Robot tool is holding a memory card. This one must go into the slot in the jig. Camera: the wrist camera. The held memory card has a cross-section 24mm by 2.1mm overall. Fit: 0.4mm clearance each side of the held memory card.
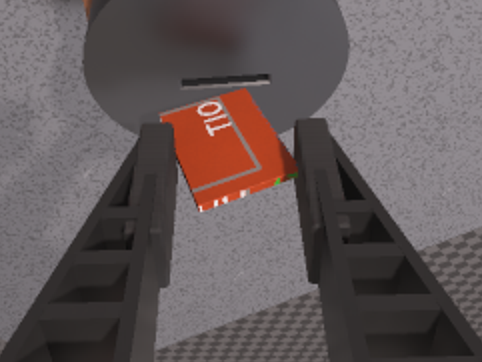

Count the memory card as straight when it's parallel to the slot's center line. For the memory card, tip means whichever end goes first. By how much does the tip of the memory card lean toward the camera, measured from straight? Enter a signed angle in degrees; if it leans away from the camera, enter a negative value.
-10°
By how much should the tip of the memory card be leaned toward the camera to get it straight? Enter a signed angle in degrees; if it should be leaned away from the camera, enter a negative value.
10°
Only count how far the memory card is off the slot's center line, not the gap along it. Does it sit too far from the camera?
No.
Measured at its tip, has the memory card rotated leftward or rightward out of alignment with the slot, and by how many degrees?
Leftward, 17°
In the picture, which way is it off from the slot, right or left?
left
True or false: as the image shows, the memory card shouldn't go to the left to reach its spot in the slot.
True
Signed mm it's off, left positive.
6.4 mm
